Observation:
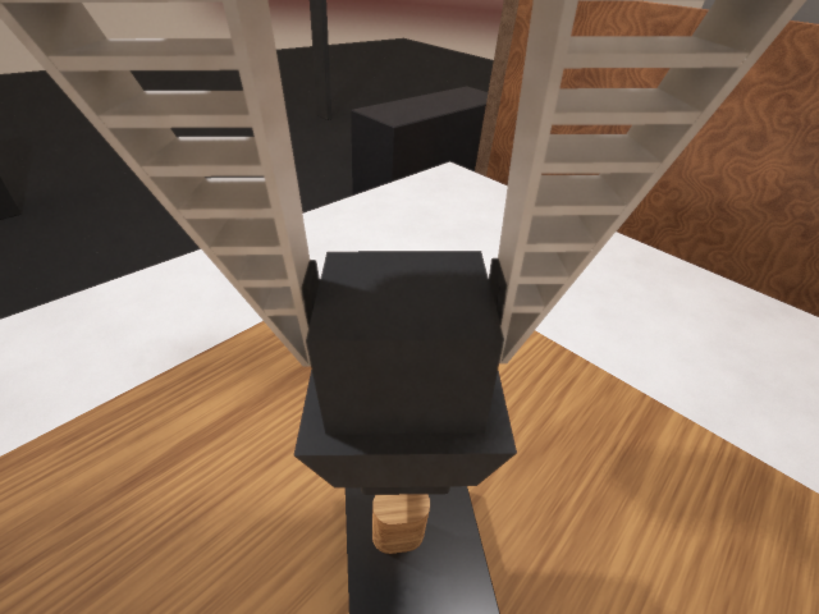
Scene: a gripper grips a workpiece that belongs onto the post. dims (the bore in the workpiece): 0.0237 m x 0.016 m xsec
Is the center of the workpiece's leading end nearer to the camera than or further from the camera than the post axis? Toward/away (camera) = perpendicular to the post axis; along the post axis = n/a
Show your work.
Lower end at (405, 463), post at (401, 503)
Gap along the axis ≈ 26.4 mm
Pushed straight on, it lands at (401, 498)
Its miss has a component of 5.5 px further from the camera
Scale that way ≈ 2.41 px/mm
Offset = 5.5 / 2.41 = 2.3 mm
=> Further
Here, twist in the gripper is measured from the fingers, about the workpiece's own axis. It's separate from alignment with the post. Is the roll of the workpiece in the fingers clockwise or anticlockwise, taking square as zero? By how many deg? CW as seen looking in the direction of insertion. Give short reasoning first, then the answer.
Across its lower end, its midline runs from (363, 464) to (447, 463)
Square in the fingers, that would run from (363, 464) to (447, 463)
So it's rolled about 0°
=> 0 deg
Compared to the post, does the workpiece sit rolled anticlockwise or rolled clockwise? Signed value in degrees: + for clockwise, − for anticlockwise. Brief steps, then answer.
Across its lower end, its midline runs from (363, 464) to (447, 463)
Matched to the post, that would run from (363, 469) to (446, 458)
So it's rolled about 7° clockwise
=> 7
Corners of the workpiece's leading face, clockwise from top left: (365, 436), (445, 435), (450, 494), (360, 495)
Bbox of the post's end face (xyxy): [373, 484, 429, 524]
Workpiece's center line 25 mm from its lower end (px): (405, 424)
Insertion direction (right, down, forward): [-0.07, 0.76, 0.64]
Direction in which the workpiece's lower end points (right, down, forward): [0.00, 0.76, 0.65]
